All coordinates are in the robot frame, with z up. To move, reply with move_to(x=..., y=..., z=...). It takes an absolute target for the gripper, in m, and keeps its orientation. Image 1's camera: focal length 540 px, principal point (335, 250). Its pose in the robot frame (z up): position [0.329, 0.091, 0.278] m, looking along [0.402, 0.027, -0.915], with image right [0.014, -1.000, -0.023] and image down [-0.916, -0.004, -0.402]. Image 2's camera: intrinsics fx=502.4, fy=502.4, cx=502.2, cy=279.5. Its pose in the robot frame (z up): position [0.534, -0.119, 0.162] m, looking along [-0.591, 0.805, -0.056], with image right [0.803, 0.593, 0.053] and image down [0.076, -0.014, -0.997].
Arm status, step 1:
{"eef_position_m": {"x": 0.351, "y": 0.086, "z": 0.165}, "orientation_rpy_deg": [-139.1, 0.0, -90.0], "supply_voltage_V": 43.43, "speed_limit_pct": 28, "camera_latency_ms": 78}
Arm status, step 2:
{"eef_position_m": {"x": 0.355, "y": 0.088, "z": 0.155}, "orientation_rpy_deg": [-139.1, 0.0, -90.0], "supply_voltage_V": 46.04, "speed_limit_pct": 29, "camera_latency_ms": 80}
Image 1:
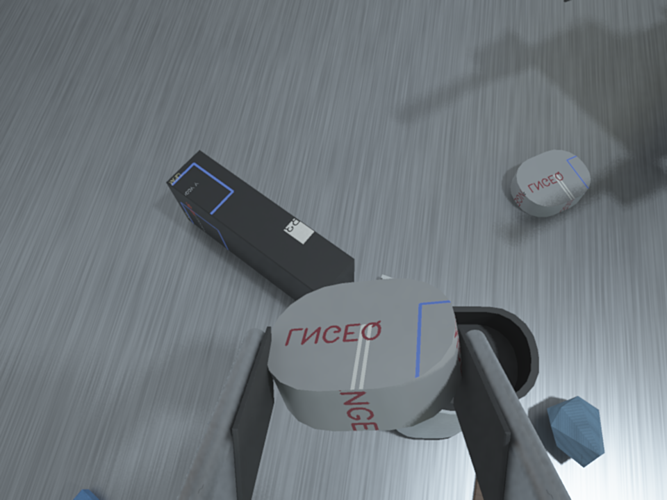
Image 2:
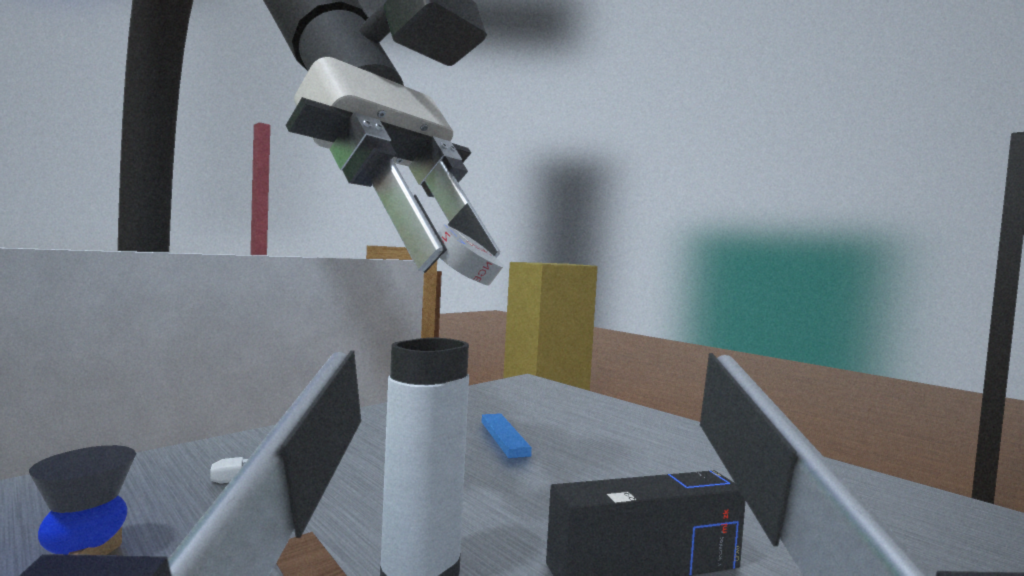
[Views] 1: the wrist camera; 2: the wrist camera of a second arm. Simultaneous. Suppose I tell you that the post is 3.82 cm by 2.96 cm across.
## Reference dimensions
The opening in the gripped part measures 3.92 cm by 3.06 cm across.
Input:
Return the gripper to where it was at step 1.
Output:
move_to(x=0.351, y=0.086, z=0.165)

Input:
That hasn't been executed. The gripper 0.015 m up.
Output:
move_to(x=0.355, y=0.088, z=0.170)

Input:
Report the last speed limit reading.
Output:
29%

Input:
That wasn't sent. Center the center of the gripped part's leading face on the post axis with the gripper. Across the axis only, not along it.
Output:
move_to(x=0.368, y=0.055, z=0.155)
